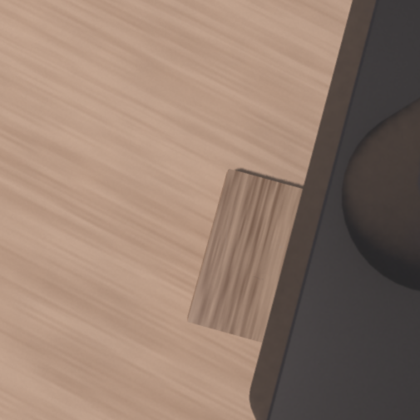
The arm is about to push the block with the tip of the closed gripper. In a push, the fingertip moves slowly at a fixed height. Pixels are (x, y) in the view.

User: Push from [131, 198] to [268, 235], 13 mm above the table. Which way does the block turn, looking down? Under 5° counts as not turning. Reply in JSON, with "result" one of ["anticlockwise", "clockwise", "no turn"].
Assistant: {"result": "clockwise"}
